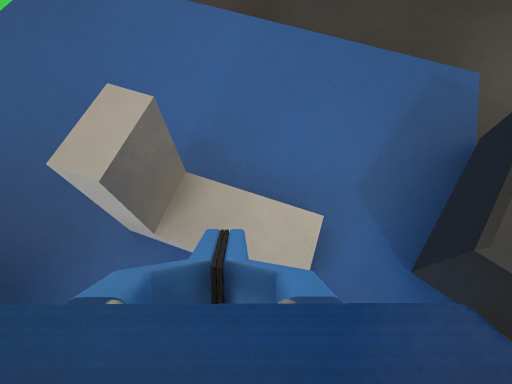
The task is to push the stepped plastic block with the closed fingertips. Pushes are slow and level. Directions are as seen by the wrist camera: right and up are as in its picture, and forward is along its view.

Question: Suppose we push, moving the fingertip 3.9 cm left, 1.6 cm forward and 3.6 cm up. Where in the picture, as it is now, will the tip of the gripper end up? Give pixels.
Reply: [139, 167]

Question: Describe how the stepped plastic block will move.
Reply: It slides, and turns clockwise by about 15° (seen from above).

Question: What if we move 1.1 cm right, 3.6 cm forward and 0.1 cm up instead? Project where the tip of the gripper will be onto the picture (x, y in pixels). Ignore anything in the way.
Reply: [254, 238]

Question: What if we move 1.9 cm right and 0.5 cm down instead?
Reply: [274, 269]
